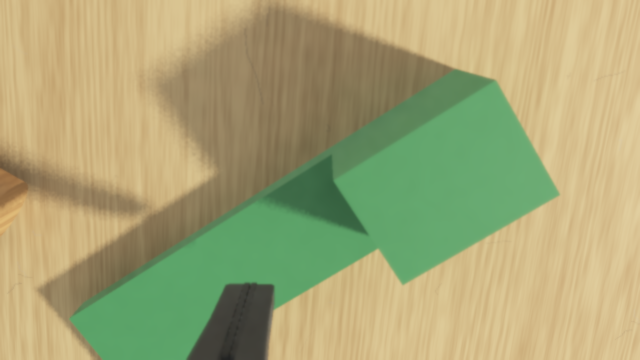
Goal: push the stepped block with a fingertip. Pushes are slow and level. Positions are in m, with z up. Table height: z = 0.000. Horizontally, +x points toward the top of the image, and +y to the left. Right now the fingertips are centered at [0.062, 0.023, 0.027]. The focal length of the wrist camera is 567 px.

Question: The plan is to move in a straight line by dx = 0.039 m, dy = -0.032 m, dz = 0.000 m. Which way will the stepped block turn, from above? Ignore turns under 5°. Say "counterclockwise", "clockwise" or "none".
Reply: clockwise
